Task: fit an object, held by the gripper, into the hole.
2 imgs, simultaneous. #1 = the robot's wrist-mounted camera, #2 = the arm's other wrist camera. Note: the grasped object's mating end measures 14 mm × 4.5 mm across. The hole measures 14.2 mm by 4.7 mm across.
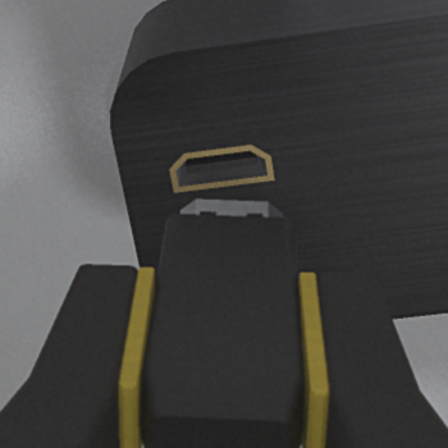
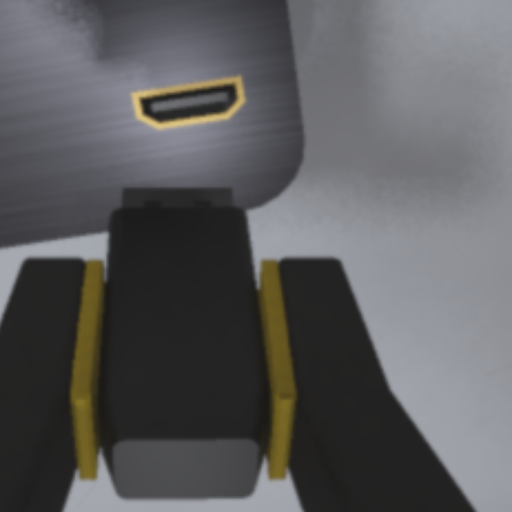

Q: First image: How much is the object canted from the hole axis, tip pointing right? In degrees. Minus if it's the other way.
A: 1
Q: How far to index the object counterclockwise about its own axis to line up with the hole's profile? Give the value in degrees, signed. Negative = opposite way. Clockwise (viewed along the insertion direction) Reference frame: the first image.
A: 10
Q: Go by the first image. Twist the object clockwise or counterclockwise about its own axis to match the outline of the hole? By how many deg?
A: 10° counterclockwise
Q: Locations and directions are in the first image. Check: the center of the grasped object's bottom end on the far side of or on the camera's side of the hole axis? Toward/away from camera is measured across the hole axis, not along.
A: Camera's side
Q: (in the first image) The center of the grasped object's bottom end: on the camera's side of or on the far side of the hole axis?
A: Camera's side
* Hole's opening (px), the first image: (220, 167)
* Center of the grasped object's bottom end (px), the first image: (231, 214)
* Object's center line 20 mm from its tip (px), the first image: (227, 295)
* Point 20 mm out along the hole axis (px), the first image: (217, 231)
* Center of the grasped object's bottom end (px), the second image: (177, 201)
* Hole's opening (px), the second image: (189, 104)
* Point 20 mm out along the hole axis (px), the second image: (191, 172)
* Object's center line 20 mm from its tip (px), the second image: (180, 294)
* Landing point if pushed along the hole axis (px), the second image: (177, 125)
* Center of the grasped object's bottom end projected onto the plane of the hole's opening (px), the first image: (233, 147)
